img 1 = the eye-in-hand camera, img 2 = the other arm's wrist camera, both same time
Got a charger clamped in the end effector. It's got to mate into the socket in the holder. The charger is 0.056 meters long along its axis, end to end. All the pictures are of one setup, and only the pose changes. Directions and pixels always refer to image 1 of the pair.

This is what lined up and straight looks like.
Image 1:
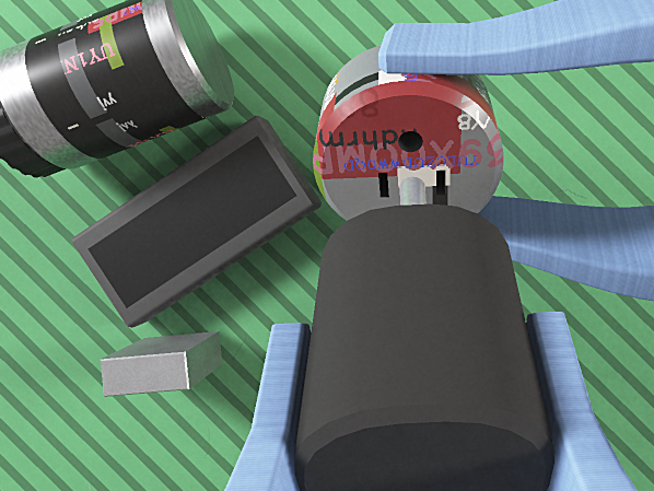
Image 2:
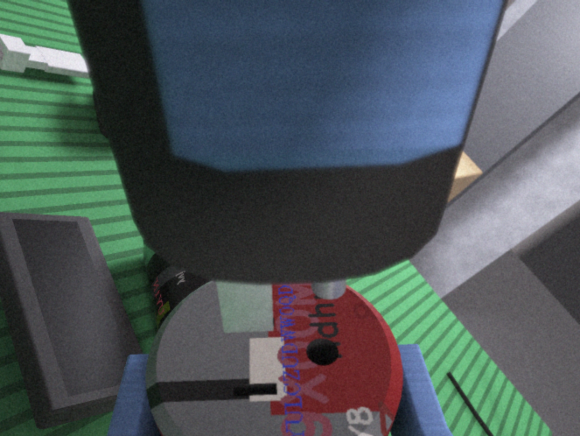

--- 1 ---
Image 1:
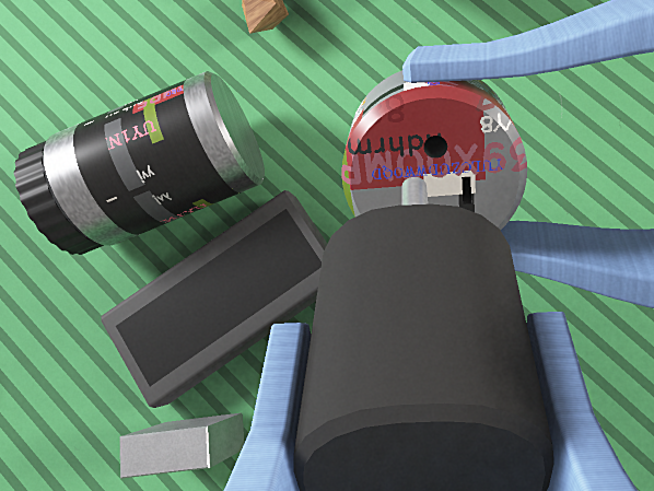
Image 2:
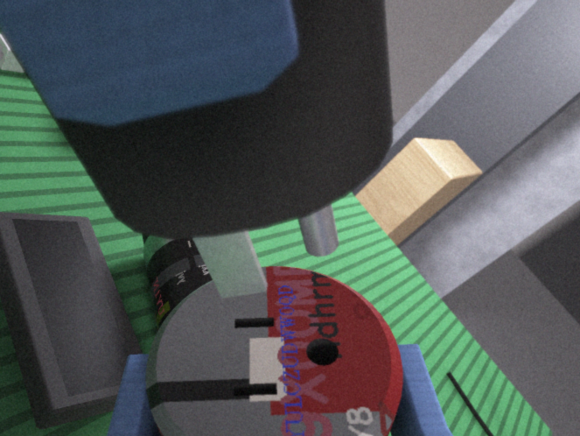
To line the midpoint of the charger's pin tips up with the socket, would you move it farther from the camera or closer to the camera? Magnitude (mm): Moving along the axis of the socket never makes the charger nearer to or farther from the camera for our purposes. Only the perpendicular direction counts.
0 mm
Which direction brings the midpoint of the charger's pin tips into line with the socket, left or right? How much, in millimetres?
Right, 5 mm
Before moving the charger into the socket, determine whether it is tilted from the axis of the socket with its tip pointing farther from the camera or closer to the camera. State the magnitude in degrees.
Closer, 12.2°
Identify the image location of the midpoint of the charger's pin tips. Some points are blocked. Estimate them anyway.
(415, 209)
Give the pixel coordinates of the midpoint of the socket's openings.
(437, 171)

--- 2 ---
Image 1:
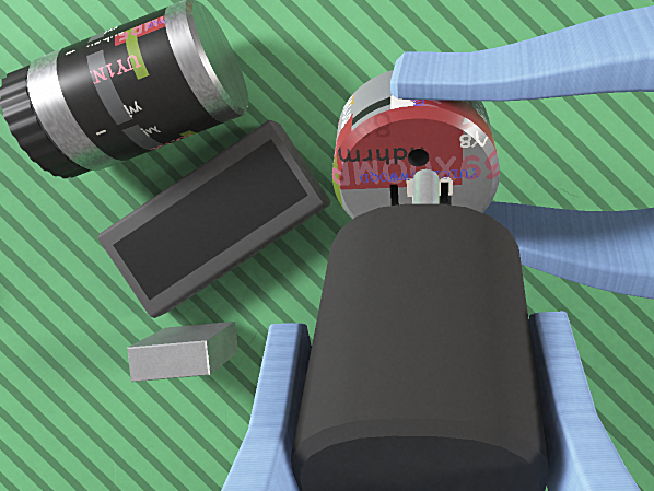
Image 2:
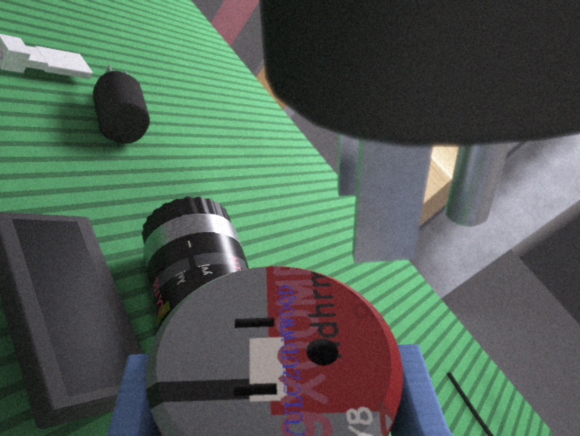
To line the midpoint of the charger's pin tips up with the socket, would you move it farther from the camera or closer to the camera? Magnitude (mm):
Farther, 15 mm
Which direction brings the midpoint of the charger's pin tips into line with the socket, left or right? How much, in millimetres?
Left, 1 mm
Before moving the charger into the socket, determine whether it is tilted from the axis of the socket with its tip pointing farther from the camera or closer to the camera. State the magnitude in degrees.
Closer, 2.3°
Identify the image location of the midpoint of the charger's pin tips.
(426, 201)
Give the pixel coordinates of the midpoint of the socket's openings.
(419, 177)

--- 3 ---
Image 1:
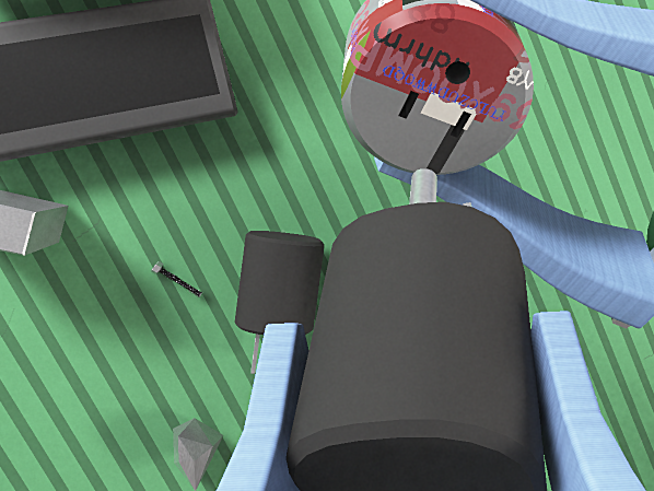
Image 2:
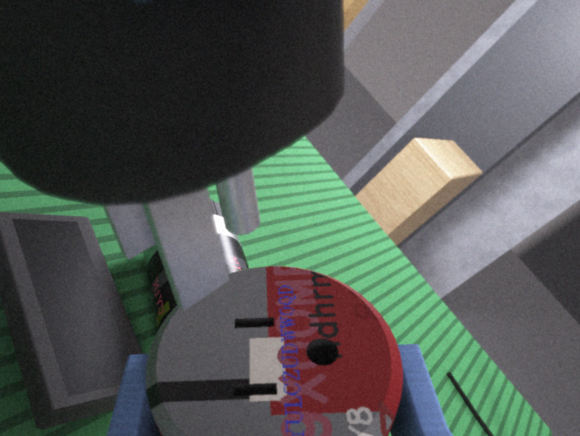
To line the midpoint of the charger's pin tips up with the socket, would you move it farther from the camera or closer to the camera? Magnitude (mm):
Closer, 8 mm
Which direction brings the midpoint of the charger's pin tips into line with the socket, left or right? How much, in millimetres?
Right, 5 mm
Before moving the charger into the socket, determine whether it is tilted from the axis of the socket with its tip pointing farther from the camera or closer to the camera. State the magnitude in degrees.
Closer, 1.8°
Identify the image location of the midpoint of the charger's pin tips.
(432, 199)
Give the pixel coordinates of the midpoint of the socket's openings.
(445, 95)

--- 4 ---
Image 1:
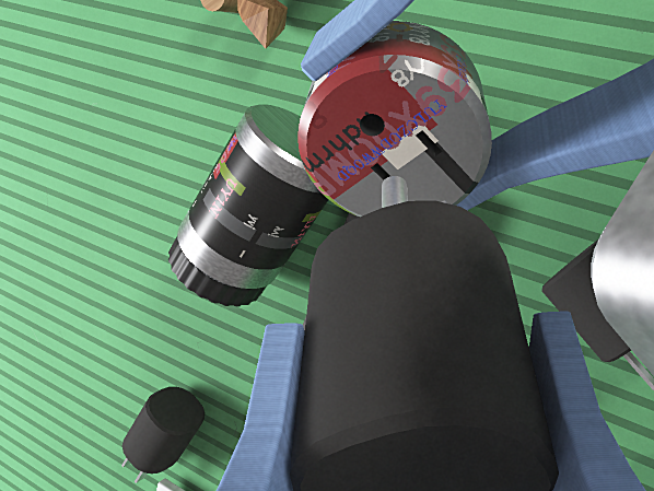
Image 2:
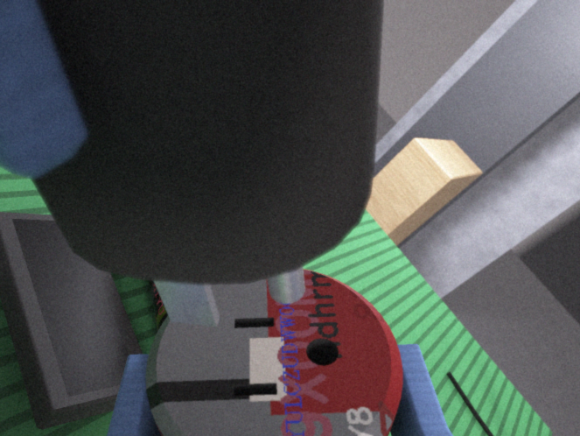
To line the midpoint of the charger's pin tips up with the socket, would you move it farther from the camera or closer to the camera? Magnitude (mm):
Closer, 4 mm
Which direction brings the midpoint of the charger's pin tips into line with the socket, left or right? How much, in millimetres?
Left, 4 mm
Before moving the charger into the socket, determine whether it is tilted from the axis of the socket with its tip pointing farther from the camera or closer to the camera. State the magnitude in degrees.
Closer, 3.6°
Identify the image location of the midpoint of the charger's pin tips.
(407, 205)
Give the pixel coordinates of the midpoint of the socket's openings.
(390, 143)

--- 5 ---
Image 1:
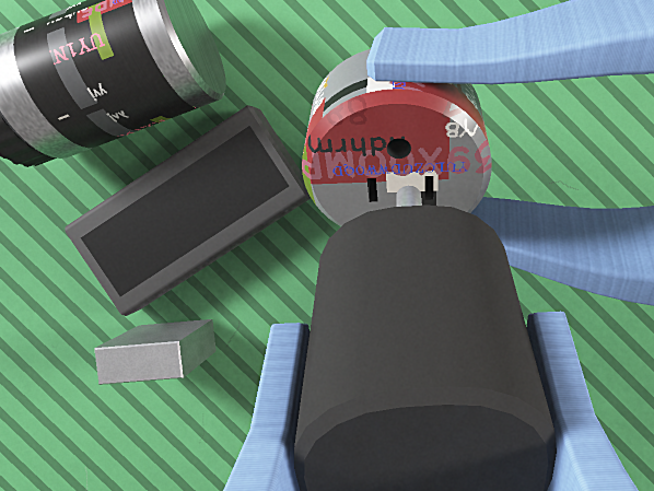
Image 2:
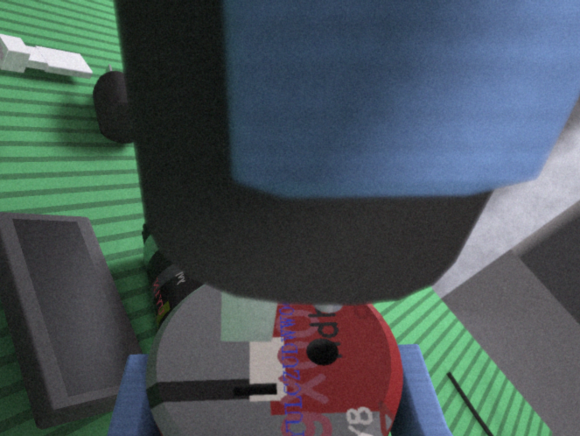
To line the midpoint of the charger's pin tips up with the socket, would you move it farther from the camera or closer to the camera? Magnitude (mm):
0 mm
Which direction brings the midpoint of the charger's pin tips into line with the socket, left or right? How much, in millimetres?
Left, 2 mm
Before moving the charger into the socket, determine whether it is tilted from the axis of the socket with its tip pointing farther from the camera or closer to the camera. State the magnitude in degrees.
Farther, 6.3°
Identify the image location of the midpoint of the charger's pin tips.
(409, 219)
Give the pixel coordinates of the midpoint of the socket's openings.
(400, 170)
